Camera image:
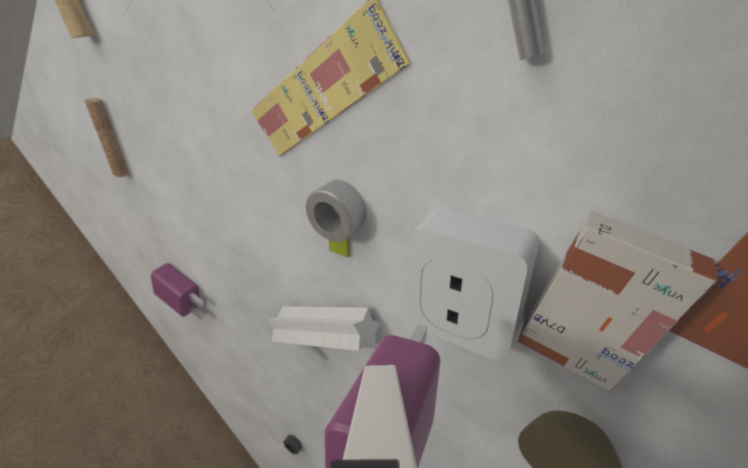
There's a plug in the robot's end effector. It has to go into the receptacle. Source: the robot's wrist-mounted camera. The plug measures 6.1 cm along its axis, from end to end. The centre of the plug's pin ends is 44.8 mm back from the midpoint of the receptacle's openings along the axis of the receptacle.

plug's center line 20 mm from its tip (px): (405, 386)
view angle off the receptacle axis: 44 degrees
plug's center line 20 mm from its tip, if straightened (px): (397, 390)
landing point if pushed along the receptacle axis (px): (459, 290)

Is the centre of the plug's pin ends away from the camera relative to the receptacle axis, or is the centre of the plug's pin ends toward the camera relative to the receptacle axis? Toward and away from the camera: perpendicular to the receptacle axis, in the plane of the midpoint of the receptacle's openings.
toward

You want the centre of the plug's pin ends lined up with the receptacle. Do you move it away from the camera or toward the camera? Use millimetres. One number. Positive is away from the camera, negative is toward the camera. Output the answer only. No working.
7.5
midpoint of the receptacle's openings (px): (454, 300)

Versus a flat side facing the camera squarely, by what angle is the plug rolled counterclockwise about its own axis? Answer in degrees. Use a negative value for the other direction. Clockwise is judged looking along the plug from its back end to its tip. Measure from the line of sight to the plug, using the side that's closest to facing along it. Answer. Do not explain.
15
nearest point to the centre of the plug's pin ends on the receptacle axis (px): (415, 363)

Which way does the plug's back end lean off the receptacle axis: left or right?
right
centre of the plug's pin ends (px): (420, 353)

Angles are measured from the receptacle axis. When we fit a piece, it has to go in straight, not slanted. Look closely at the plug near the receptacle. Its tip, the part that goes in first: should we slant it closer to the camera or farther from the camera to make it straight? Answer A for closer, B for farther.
A

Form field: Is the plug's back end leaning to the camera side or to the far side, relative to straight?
The back end leans 13° to the camera side.
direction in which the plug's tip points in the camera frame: [0.37, -0.33, 0.87]
